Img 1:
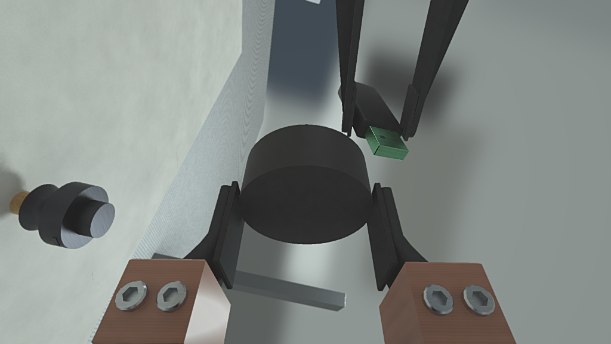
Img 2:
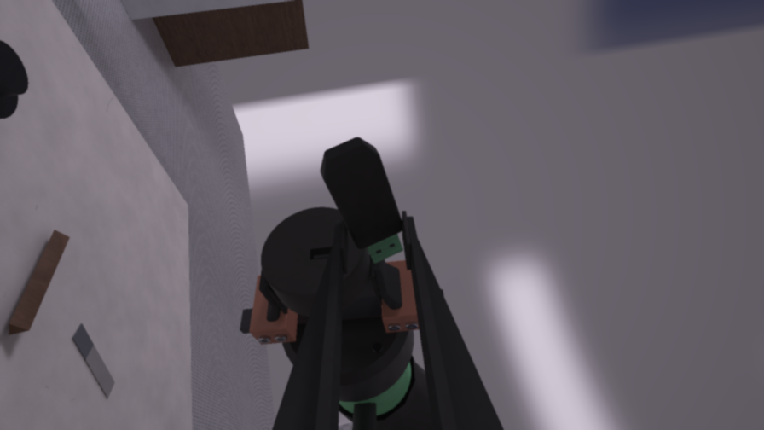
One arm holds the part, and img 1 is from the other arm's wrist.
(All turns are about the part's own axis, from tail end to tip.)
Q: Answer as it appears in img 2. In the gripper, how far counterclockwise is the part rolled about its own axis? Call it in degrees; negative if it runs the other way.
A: 17
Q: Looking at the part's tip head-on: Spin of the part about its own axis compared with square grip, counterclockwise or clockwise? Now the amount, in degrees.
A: Clockwise, 17 degrees
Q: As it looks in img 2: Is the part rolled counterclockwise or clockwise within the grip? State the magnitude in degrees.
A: Counterclockwise, 17 degrees
